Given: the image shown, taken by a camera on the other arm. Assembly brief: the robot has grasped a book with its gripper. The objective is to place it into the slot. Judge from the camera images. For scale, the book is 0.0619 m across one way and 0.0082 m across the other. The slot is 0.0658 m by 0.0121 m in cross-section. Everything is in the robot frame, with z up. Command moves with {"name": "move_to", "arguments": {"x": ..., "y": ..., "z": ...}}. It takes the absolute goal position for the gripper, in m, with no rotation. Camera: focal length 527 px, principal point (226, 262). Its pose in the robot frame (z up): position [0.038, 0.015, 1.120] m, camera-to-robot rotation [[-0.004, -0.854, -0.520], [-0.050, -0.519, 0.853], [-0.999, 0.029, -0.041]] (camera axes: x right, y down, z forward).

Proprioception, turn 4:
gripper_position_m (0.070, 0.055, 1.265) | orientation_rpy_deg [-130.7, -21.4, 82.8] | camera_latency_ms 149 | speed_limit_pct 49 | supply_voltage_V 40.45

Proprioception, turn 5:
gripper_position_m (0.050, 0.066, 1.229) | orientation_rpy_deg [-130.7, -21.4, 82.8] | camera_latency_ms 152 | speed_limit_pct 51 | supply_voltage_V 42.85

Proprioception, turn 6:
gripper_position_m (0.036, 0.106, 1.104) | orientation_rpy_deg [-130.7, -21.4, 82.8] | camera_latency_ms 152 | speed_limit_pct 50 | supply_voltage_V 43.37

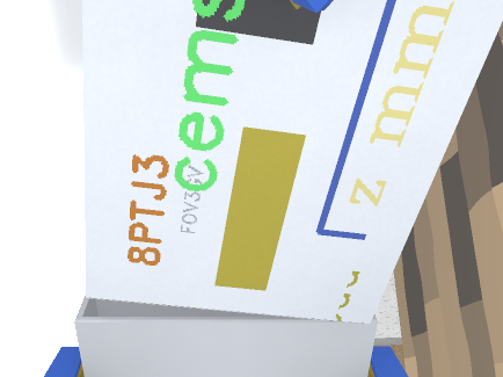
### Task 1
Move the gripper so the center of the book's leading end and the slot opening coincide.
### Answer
{"name": "move_to", "arguments": {"x": 0.031, "y": 0.113, "z": 1.105}}
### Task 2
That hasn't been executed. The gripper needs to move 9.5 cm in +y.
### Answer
{"name": "move_to", "arguments": {"x": 0.036, "y": 0.201, "z": 1.104}}
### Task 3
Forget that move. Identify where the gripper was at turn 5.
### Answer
(0.050, 0.066, 1.229)
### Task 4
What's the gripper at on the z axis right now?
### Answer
1.104
